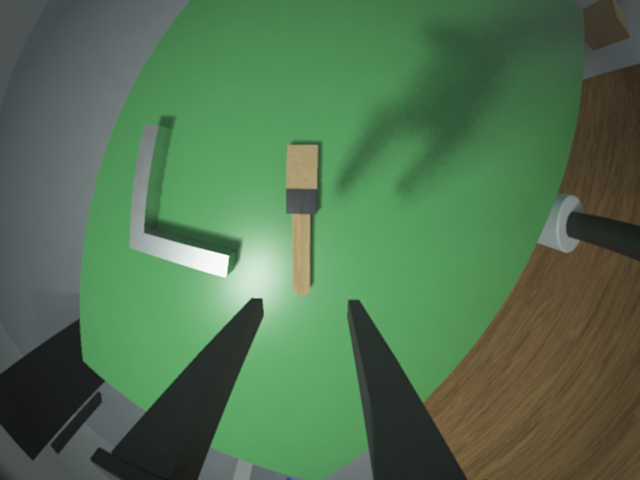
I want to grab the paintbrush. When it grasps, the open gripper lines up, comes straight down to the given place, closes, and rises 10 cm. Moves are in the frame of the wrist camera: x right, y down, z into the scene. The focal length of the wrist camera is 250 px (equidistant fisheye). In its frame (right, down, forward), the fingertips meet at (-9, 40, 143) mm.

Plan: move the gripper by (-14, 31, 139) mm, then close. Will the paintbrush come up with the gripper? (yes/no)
no

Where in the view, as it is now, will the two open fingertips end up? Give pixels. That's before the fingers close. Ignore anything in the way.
(279, 300) and (321, 301)

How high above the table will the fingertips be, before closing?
4 mm
